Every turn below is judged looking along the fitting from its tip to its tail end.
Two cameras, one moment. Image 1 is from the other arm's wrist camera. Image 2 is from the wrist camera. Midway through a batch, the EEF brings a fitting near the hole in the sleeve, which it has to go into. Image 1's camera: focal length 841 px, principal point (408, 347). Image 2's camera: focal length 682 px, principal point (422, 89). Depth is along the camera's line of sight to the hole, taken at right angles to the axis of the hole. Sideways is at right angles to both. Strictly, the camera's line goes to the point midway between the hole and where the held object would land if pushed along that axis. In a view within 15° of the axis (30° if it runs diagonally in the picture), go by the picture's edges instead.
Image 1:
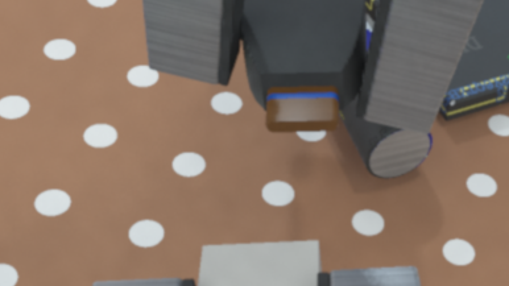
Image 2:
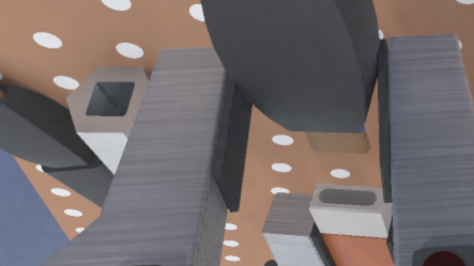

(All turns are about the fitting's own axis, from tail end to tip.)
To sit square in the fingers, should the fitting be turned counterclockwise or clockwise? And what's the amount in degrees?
12.3° clockwise
